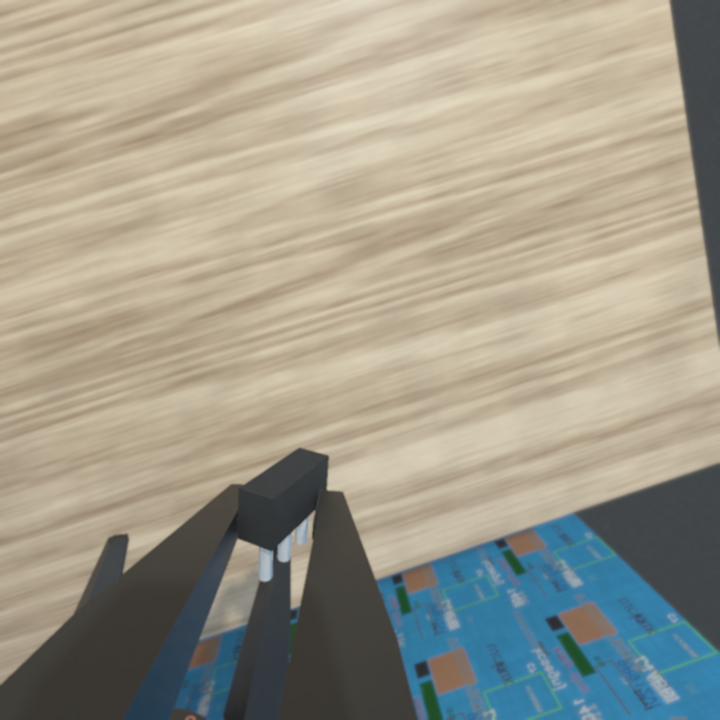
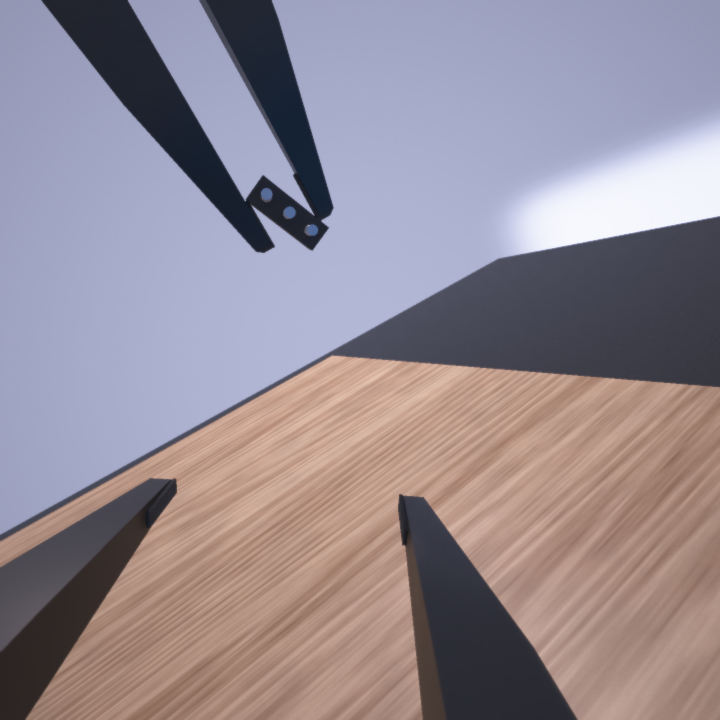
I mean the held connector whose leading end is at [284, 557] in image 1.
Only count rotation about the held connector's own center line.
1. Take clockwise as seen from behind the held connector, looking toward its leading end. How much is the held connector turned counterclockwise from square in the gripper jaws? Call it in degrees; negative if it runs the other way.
-24
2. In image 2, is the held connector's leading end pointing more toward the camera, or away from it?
toward
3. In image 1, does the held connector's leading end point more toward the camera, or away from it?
away
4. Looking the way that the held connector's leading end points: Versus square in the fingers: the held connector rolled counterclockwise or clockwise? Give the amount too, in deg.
clockwise, 24°
